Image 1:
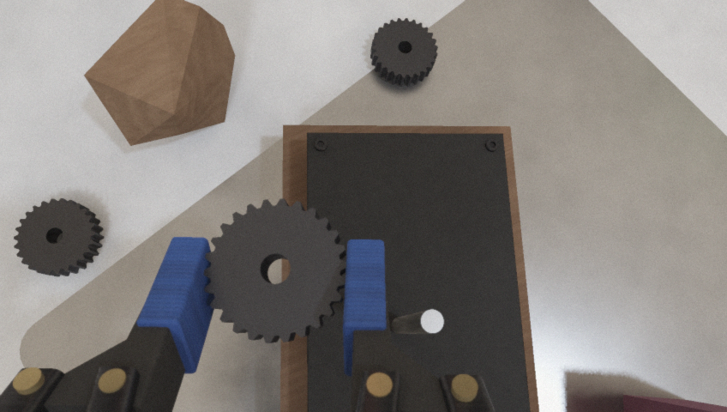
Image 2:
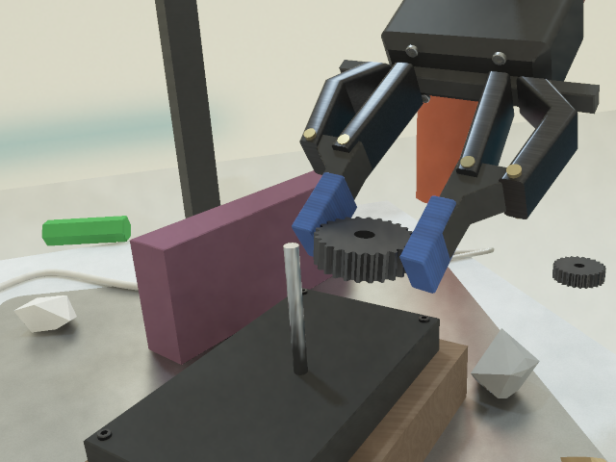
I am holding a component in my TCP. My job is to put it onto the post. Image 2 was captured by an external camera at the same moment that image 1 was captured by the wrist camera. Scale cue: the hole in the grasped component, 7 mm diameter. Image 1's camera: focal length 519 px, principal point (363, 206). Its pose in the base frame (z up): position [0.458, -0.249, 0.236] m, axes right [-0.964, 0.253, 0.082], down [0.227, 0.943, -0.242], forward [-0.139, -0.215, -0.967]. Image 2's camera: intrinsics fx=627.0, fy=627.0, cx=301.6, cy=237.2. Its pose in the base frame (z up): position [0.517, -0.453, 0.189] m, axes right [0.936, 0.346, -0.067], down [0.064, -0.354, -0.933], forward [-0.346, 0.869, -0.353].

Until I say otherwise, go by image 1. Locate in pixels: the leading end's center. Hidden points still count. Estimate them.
(281, 272)
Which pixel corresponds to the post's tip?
(432, 321)
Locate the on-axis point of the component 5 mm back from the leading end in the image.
(278, 270)
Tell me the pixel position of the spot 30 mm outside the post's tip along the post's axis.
(463, 317)
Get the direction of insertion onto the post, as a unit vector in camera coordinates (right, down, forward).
[-0.08, 0.24, 0.97]
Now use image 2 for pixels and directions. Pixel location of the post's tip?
(291, 245)
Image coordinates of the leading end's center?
(363, 261)
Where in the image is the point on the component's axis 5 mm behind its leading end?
(363, 247)
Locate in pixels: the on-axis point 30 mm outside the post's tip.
(285, 170)
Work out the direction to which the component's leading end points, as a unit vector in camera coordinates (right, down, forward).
[-0.01, 0.92, 0.38]
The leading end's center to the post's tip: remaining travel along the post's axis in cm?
0.52 cm
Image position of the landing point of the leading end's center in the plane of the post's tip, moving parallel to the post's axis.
(363, 275)
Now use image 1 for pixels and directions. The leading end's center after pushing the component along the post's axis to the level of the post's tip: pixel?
(283, 275)
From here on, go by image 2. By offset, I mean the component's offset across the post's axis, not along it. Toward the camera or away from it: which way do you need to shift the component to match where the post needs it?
Away
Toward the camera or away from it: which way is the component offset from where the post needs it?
Toward
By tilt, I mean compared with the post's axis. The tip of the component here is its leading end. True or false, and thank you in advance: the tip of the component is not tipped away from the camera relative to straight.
False
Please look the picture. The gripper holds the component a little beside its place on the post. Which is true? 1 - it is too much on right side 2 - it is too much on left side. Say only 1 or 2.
1
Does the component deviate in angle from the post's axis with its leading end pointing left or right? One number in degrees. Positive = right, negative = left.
-5
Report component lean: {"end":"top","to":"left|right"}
{"end":"top","to":"right"}
